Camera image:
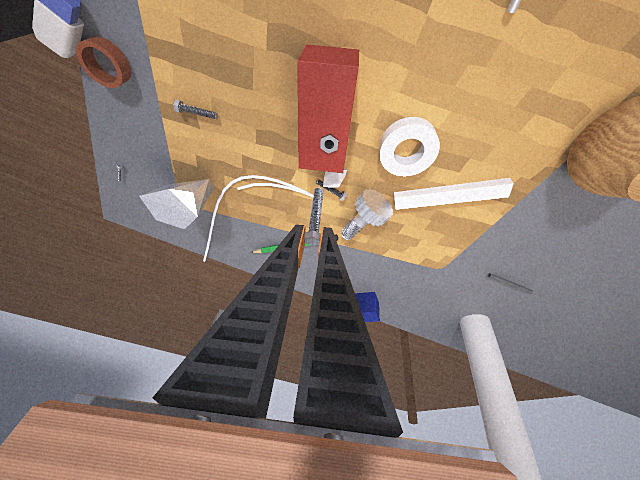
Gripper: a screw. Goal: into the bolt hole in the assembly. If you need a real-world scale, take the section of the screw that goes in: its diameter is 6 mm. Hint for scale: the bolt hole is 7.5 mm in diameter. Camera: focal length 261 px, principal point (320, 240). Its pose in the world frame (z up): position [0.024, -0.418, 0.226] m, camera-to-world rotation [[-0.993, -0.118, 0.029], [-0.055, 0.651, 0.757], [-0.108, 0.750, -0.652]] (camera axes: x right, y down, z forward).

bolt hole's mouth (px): (329, 144)
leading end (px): (319, 190)
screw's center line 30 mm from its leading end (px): (313, 233)
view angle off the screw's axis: 54°
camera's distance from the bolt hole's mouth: 21.2 cm
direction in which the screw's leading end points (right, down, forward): [0.10, -0.90, 0.43]
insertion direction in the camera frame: [0.11, -0.75, 0.65]
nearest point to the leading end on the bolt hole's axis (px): (321, 192)
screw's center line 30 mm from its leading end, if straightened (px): (312, 225)
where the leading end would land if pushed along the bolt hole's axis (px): (327, 142)
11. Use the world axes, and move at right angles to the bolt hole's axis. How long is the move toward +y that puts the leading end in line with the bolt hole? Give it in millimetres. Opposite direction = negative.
1.3
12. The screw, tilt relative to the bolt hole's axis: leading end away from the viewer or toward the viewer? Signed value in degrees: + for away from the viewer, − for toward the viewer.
-15
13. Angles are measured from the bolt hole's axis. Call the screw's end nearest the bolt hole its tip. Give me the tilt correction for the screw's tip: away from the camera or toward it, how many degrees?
Away from the camera, 15°
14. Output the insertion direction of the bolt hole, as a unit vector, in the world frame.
[0.00, 0.00, -1.00]
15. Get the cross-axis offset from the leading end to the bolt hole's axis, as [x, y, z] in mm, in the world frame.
[-1.4, 1.3, 0.0]
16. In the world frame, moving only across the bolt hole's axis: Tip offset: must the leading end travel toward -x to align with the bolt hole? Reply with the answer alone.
yes
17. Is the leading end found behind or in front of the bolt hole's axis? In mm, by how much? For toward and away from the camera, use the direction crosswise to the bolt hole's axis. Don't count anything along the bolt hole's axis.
in front, 1.2 mm
